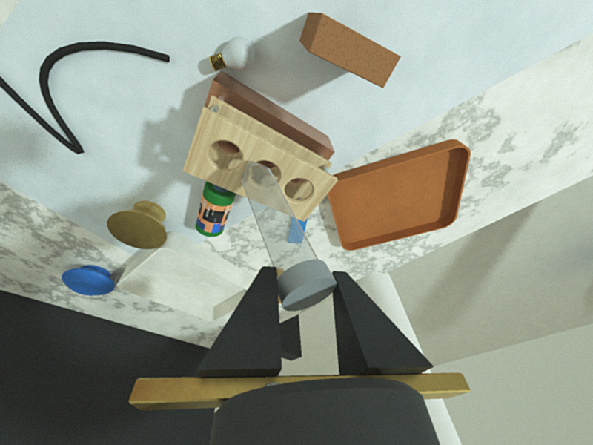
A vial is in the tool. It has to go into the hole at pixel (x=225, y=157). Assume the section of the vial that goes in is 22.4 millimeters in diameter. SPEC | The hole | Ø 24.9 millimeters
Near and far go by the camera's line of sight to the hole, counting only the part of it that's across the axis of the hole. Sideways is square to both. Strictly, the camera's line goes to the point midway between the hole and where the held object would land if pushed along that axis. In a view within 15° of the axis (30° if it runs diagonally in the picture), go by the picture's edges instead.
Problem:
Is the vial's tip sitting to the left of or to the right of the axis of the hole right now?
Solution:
right
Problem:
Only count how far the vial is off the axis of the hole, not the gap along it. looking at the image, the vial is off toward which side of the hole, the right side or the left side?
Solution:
the right side
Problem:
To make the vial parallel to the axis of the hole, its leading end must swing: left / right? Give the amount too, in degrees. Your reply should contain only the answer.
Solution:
right, 18 degrees
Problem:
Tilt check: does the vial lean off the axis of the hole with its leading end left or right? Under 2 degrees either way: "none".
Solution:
left
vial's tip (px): (250,164)
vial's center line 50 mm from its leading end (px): (269,206)
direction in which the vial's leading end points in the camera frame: [-0.36, -0.68, 0.63]
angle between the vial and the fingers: 18 degrees
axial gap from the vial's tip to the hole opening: 3.9 mm
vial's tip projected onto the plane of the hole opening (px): (251,161)
